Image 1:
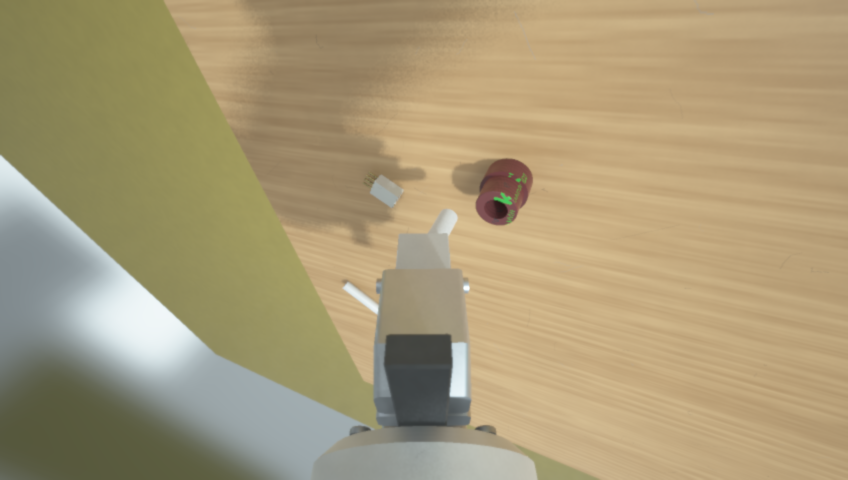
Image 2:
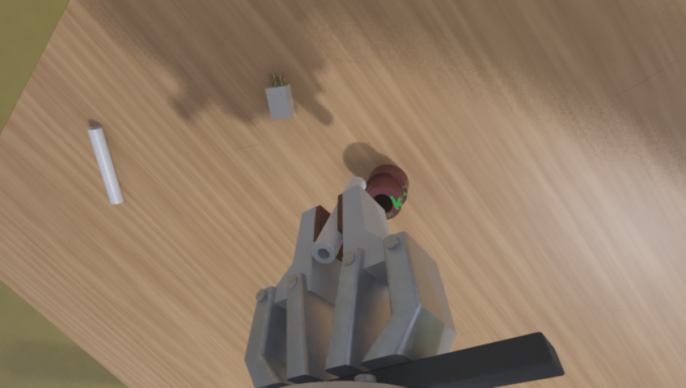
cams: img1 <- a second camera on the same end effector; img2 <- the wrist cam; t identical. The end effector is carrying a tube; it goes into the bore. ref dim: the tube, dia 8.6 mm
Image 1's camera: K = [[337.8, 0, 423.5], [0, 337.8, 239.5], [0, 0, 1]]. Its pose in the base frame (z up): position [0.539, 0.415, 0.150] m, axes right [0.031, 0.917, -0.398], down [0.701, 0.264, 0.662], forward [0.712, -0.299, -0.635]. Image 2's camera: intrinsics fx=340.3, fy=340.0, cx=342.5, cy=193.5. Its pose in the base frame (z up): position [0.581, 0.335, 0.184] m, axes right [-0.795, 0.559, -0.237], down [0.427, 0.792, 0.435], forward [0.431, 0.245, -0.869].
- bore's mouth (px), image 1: x=495, y=209
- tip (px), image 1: x=448, y=216
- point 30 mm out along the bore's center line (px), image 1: x=476, y=253
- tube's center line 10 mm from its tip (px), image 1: x=440, y=229
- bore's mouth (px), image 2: x=382, y=203
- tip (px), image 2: x=357, y=184
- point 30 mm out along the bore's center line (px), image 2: x=373, y=234
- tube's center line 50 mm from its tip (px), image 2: x=328, y=242
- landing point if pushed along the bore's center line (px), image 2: x=361, y=174
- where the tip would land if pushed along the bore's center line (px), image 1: x=457, y=200
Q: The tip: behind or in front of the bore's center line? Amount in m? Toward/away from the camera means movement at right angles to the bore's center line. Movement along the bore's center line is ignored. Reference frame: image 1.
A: behind, 0.0055 m
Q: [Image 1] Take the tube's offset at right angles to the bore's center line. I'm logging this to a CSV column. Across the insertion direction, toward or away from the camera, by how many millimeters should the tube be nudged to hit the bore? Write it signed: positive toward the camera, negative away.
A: 5.5
